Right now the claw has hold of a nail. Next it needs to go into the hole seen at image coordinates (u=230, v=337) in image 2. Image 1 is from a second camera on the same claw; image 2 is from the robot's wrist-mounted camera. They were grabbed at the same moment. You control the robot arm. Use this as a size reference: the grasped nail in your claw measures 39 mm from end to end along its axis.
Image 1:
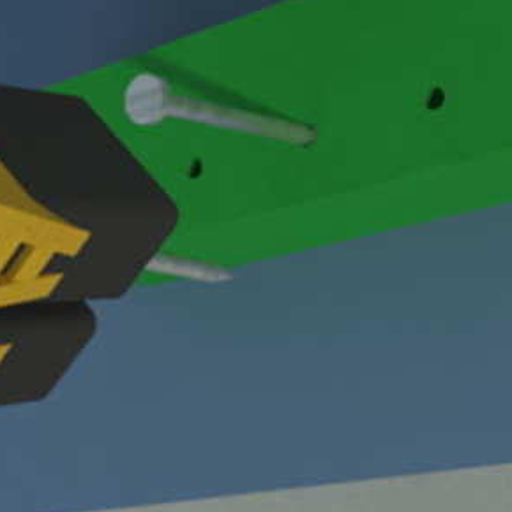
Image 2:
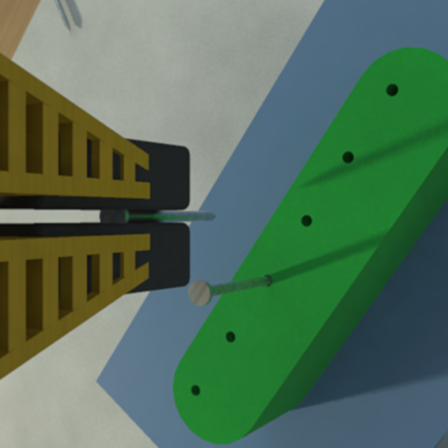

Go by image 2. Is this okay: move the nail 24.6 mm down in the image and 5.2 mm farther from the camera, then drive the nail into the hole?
No. Swing the nail's rear end 8° farther from the camera, pivoting on its tip. Then make that move, and guide it straight in.

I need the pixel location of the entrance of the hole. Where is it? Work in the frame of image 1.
(433, 98)

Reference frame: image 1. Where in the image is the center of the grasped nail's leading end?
(234, 276)

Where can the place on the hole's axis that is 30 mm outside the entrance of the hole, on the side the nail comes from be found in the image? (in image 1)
(250, 42)

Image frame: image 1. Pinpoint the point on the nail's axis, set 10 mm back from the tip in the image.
(161, 261)

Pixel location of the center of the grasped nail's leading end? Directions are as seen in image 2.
(215, 216)

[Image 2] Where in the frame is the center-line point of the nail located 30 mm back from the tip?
(141, 216)

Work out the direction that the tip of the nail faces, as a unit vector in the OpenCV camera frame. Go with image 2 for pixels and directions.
[0.33, 0.00, 0.94]

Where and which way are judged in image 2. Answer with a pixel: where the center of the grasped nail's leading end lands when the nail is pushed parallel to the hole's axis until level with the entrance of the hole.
(233, 216)

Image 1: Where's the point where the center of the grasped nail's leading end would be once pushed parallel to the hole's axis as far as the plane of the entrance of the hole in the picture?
(276, 279)
